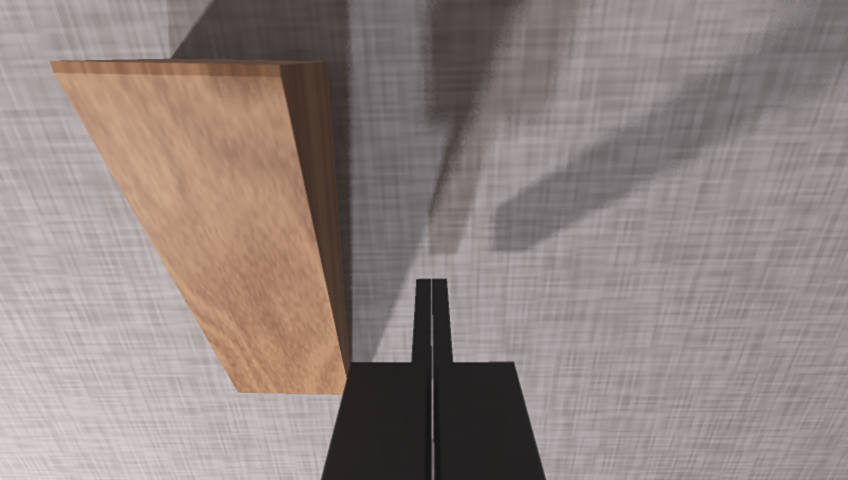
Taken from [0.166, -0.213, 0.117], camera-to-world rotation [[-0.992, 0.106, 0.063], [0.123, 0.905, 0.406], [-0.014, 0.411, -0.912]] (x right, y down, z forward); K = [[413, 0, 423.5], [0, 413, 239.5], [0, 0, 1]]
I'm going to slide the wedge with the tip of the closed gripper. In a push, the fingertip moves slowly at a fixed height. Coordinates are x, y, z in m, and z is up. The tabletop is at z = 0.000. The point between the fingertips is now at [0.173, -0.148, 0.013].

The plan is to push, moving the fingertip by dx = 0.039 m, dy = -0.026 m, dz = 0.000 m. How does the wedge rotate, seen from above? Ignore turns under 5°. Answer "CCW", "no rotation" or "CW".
no rotation
